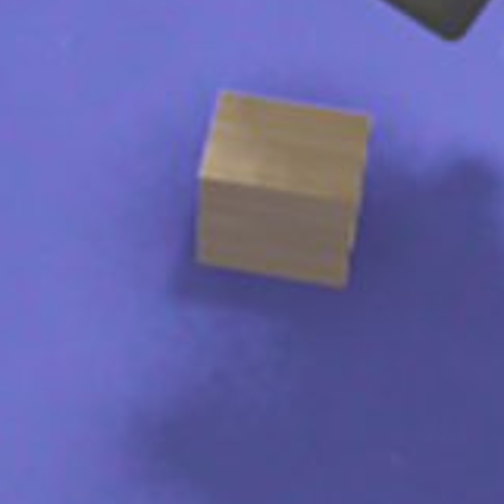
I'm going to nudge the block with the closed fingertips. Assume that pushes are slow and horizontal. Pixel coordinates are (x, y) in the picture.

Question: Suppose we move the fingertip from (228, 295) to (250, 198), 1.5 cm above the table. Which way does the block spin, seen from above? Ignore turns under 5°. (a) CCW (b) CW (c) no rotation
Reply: b
